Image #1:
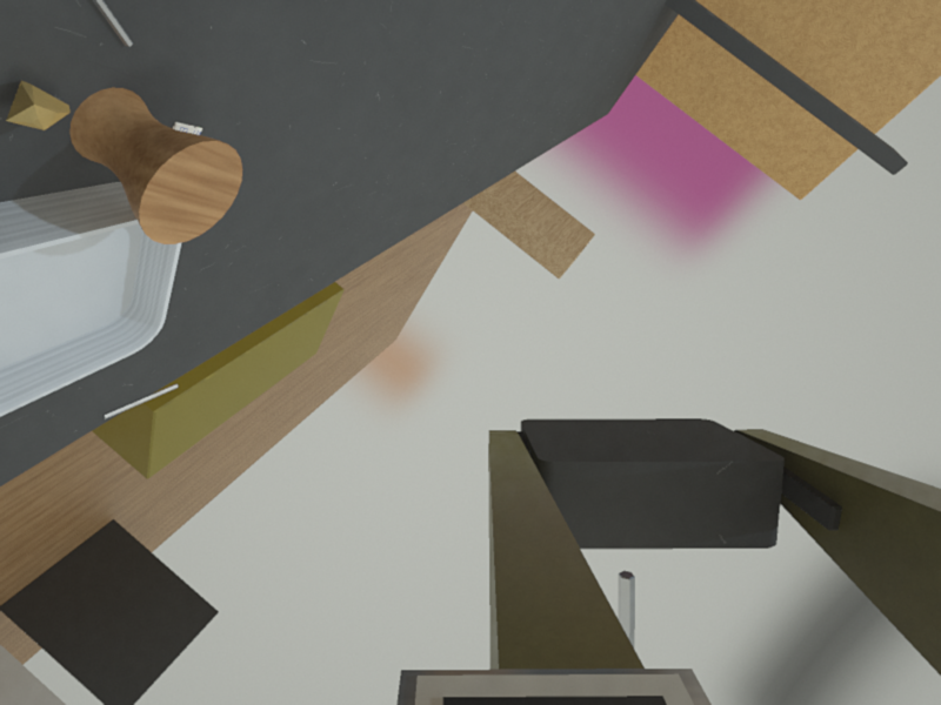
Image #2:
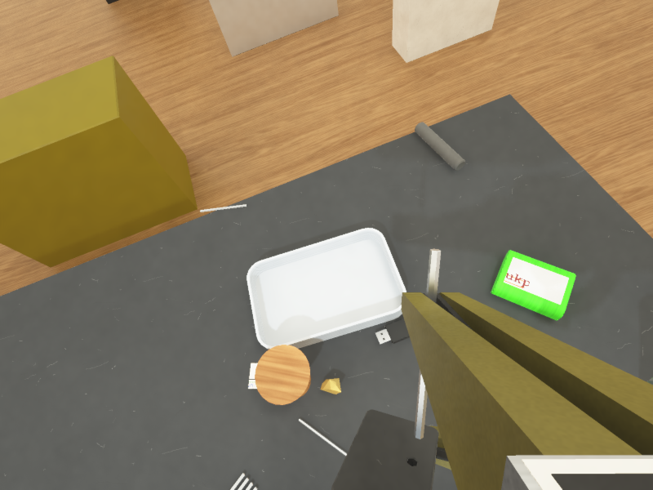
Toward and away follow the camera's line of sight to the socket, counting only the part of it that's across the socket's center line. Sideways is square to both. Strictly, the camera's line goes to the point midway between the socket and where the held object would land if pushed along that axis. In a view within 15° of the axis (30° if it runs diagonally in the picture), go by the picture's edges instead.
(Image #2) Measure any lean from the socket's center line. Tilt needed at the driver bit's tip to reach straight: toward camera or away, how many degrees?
Toward, 2°
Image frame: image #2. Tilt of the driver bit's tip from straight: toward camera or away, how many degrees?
Away, 2°
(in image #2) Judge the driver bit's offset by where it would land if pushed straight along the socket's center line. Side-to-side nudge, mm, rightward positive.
-1.2 mm
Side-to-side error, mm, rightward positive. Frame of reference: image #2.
1.2 mm
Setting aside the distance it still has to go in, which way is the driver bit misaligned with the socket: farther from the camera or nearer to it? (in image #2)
Farther
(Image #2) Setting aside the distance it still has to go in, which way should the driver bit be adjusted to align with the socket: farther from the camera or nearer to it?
Nearer
